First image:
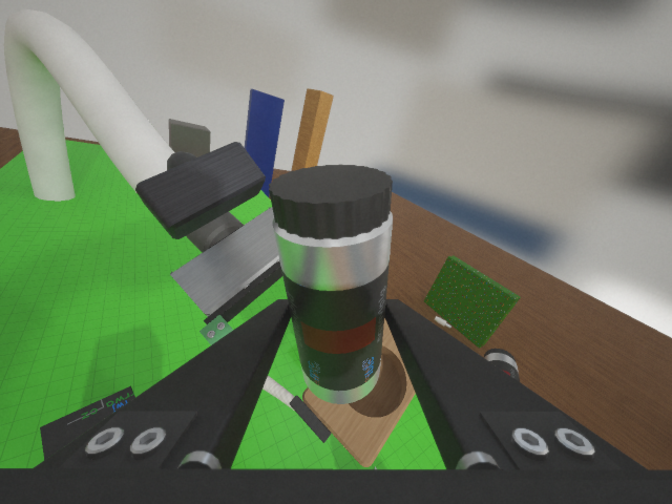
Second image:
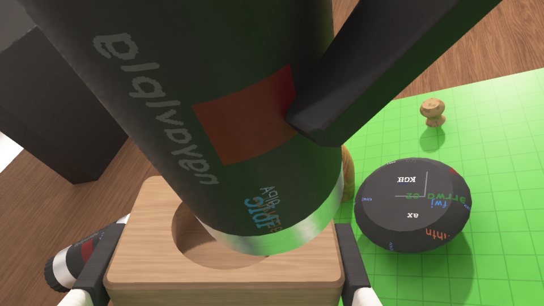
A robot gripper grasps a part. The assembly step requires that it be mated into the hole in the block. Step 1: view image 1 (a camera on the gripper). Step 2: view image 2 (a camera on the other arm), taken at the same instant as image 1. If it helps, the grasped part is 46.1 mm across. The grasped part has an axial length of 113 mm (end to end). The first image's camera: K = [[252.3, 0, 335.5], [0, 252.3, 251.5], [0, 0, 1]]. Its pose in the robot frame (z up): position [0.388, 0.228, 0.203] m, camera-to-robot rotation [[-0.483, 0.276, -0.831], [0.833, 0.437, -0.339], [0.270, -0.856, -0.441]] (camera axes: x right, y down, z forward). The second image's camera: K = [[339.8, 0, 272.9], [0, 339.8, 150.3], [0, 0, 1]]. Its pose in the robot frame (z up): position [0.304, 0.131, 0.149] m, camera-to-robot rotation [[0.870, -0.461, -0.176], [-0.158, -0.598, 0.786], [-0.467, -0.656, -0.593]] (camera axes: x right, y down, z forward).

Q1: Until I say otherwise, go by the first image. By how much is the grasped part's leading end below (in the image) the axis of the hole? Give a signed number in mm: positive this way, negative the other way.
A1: 0.3
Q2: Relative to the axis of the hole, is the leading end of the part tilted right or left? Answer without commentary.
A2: Right
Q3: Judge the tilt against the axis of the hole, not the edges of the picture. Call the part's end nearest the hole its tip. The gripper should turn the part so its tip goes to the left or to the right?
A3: So the tip goes to the left.
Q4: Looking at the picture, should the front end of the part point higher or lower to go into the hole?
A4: higher
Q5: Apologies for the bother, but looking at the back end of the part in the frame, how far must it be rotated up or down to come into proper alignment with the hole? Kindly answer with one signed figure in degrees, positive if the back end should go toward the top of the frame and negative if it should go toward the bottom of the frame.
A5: -20°
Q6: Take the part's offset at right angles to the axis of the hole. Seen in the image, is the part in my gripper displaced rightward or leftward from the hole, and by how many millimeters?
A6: Leftward, 22.6 mm
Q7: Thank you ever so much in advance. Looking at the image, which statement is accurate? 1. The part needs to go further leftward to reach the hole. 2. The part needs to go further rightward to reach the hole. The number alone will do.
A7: 2
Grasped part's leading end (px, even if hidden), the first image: [341, 365]
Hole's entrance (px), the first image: [372, 377]
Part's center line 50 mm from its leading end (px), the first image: [337, 305]
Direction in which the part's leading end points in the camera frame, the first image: [0.05, 0.84, 0.54]
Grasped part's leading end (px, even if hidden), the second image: [269, 186]
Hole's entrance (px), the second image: [231, 218]
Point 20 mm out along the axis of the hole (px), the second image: [228, 182]
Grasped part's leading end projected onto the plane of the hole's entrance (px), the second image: [268, 252]
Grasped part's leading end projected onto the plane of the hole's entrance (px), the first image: [340, 377]
